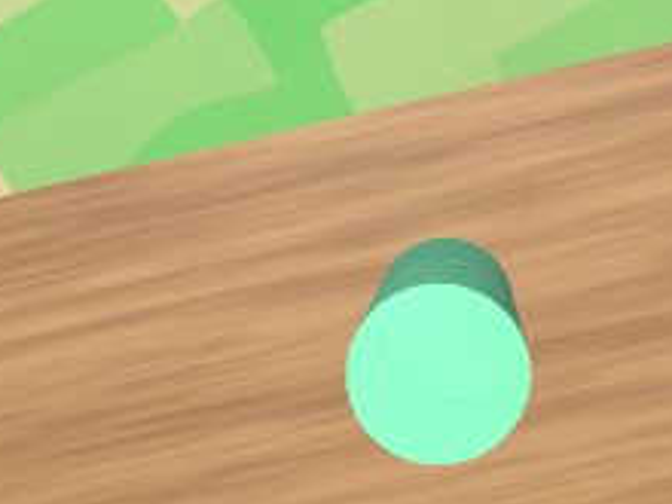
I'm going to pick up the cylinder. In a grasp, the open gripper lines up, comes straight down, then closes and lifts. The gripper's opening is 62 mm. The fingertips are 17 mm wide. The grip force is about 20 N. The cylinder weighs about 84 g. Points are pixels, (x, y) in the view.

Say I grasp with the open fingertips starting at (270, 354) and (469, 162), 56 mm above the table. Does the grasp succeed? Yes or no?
No
